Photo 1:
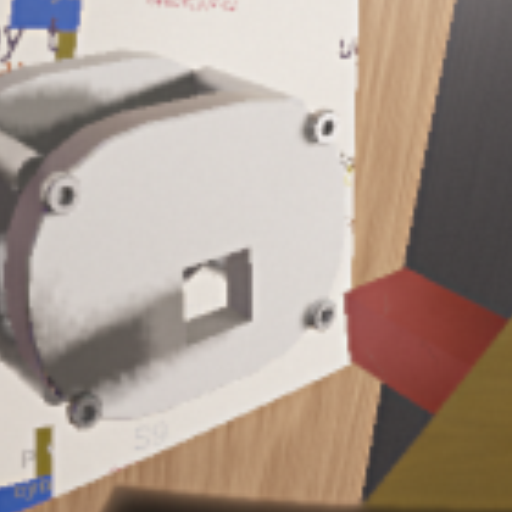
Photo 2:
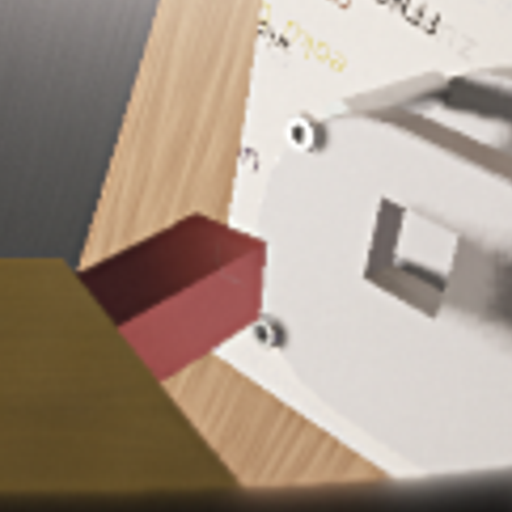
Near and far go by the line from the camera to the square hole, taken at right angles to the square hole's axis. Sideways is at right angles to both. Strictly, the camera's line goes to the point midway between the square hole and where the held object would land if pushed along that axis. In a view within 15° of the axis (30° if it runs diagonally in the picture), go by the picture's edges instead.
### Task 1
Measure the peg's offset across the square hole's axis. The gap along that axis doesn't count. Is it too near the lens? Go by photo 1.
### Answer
No
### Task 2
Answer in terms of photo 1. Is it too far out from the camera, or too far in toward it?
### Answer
Too far out from the camera, 8.2 mm.
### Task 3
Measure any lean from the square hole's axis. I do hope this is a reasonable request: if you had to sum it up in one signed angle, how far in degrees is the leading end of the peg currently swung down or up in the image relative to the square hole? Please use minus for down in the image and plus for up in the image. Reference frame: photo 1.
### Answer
+3°
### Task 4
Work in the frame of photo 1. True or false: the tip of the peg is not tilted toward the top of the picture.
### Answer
False
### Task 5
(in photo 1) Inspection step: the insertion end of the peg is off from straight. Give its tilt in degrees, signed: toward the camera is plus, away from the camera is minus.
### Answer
-7°
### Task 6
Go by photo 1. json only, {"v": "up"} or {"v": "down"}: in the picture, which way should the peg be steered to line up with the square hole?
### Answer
{"v": "down"}
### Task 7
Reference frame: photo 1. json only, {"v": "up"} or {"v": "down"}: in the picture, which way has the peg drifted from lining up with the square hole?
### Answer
{"v": "up"}
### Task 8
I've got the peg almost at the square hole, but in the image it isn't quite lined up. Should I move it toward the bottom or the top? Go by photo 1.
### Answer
bottom
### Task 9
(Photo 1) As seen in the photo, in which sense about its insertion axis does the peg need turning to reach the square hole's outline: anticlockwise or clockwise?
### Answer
clockwise
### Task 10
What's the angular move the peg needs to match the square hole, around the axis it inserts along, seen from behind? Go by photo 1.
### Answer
4 degrees clockwise
